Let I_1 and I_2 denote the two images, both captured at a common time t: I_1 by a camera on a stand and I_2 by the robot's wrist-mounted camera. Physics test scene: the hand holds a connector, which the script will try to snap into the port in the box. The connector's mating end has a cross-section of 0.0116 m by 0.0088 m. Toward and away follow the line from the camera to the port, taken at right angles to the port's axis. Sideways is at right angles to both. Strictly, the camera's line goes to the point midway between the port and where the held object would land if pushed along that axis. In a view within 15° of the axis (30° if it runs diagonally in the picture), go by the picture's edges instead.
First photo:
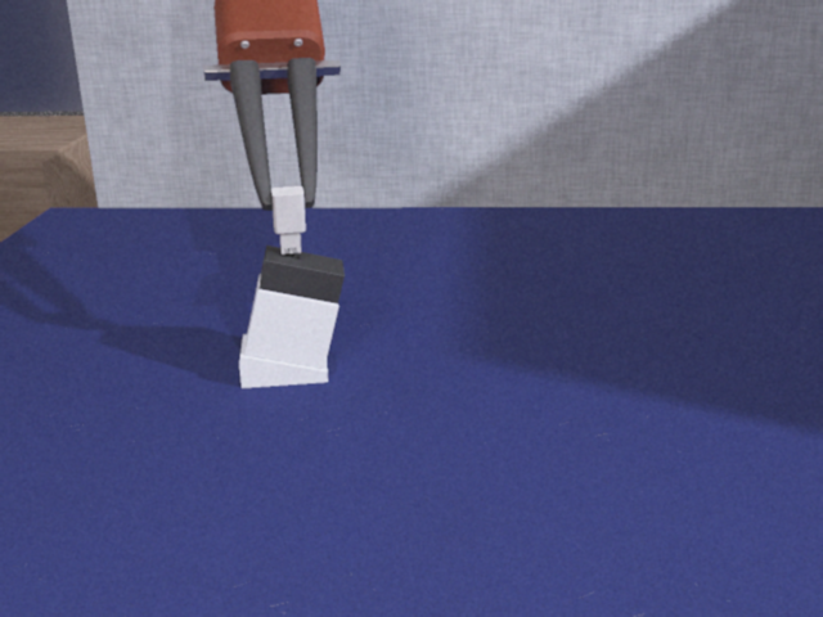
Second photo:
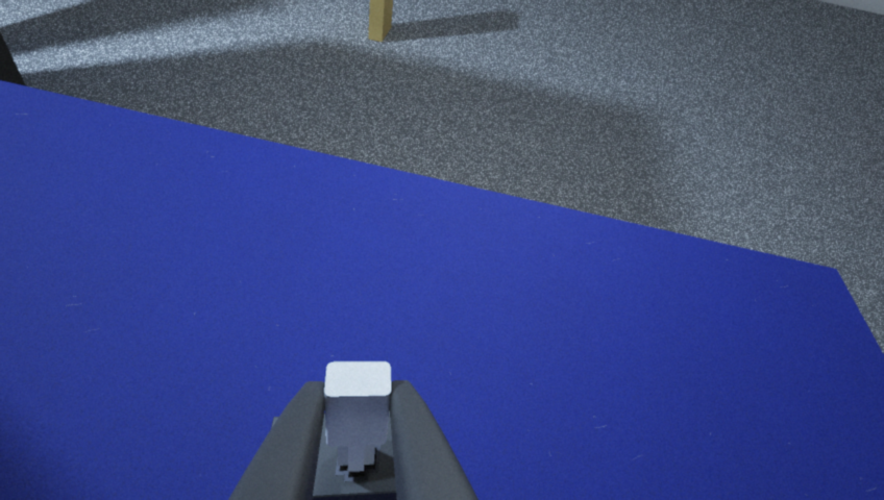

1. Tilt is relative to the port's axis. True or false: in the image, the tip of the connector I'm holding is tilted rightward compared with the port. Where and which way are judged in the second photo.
False

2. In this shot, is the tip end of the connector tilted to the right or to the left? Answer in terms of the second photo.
It's tilted to the left.

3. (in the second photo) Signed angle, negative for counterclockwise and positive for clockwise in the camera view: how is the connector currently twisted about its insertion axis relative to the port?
-6°

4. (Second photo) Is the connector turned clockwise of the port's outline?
No.
